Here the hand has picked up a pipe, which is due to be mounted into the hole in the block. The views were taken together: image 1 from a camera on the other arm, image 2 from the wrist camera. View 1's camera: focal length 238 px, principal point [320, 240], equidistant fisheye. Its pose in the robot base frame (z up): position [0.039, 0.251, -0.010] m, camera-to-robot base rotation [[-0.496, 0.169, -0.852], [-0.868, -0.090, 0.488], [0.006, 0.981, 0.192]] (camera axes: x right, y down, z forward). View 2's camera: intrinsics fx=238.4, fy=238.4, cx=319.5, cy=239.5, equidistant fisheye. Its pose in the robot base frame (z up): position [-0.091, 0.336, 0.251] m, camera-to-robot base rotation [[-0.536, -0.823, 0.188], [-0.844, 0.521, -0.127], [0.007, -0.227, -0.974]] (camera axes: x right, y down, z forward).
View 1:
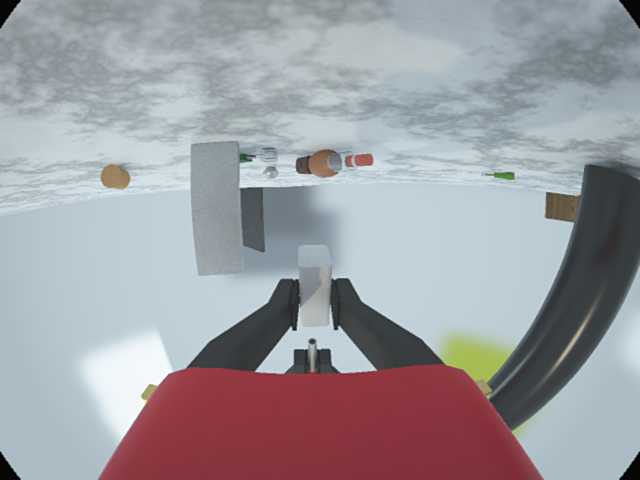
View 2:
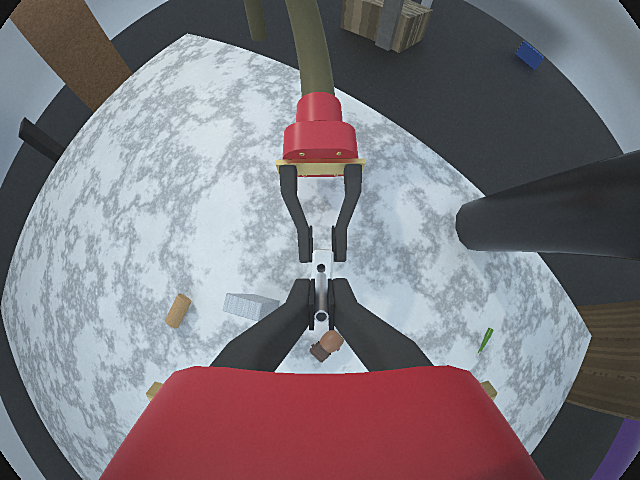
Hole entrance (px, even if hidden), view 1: [312, 313]
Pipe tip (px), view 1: [312, 341]
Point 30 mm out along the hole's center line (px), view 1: [312, 344]
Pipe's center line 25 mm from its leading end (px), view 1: [312, 356]
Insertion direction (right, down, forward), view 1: [0.02, -0.92, -0.40]
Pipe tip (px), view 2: [321, 277]
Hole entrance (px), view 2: [321, 268]
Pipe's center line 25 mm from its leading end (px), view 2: [321, 292]
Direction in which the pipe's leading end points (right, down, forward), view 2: [0.00, -0.21, 0.98]
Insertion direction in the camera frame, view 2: [0.01, 0.01, 1.00]
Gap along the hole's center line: 30 mm
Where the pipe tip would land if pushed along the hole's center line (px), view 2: [321, 271]
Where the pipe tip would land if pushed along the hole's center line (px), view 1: [312, 310]

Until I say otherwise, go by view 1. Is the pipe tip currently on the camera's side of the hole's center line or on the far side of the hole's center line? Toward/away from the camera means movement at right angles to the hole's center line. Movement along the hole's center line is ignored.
Far side

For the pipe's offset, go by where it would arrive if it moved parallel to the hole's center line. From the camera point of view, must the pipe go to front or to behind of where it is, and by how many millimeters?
To front, 3 mm

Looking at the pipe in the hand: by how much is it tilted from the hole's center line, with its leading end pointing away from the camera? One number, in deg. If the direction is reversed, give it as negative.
-13

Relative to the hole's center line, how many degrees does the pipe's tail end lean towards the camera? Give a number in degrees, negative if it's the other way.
-13

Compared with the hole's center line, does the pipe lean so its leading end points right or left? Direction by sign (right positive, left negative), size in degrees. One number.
0
